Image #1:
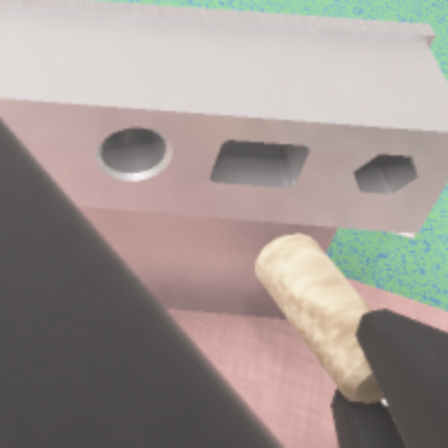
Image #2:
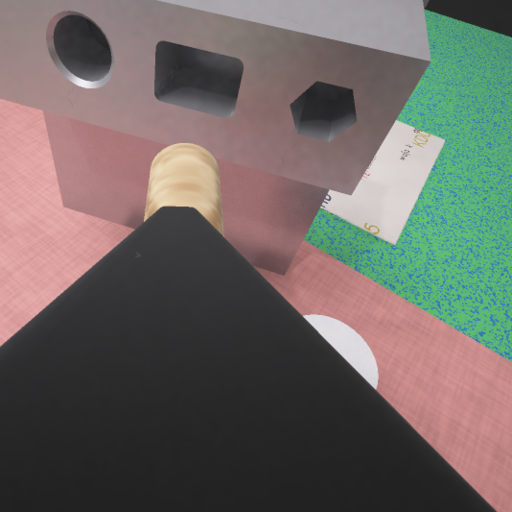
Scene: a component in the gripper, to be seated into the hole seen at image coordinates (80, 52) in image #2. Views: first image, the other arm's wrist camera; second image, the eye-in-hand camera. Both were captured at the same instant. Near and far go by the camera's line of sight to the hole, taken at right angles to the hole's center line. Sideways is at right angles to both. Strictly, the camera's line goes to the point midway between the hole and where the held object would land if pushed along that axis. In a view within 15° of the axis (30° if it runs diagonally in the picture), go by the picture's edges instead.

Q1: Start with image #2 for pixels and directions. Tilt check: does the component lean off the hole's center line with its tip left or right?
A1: left
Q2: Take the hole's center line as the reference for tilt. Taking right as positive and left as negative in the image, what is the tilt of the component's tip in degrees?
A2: -11°
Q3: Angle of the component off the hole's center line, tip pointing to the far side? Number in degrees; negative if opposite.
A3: 14
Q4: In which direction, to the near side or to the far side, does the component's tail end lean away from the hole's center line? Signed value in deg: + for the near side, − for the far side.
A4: 14
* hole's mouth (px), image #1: (133, 154)
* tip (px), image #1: (281, 253)
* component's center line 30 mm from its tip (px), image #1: (360, 355)
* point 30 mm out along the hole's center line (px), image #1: (150, 252)
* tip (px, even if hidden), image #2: (184, 169)
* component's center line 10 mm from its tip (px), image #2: (183, 197)
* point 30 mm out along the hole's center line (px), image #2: (9, 119)
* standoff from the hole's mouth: 18.3 mm
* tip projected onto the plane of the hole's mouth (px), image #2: (207, 124)
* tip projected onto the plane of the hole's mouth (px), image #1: (264, 195)
